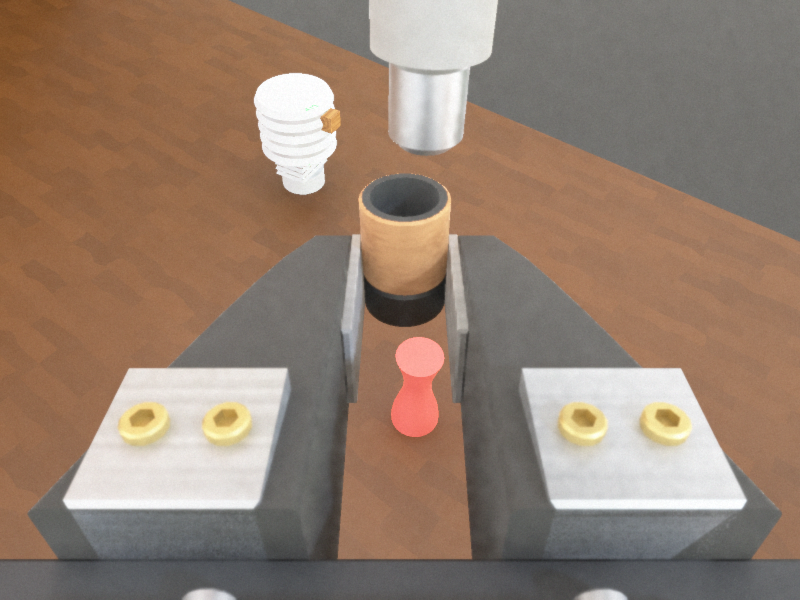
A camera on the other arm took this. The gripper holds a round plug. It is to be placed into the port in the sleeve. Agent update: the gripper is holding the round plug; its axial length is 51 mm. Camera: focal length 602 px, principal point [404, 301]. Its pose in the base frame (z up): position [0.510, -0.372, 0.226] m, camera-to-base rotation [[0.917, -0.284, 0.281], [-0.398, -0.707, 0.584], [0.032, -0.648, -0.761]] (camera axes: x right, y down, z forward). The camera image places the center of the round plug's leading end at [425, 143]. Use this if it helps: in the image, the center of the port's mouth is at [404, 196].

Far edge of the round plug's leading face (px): [424, 132]
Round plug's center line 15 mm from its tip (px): [431, 39]
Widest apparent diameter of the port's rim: 70 px
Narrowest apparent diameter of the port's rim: 39 px
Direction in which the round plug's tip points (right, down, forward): [-0.03, 0.75, 0.66]
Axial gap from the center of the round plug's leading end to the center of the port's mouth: 10.4 mm
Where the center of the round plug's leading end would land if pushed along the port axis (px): [423, 201]
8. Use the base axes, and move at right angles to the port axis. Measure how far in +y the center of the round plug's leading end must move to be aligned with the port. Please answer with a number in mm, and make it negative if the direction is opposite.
+2.5
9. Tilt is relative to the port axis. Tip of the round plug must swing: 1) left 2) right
2
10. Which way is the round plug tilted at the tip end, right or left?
Left
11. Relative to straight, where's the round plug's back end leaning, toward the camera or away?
It's leaning away from the camera.
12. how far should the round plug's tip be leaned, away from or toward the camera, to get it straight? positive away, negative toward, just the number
+2°
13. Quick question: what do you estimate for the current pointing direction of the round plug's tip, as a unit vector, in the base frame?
[-0.06, -0.14, -0.99]
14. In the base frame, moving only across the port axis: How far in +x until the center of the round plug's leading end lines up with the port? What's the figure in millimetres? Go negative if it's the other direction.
-2.2
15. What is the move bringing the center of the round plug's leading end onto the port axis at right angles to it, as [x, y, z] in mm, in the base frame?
[-2.2, 2.5, -0.3]
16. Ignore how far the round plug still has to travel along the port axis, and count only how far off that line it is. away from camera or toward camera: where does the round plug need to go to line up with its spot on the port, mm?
away from camera, 1.4 mm
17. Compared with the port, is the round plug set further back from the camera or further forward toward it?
Further forward
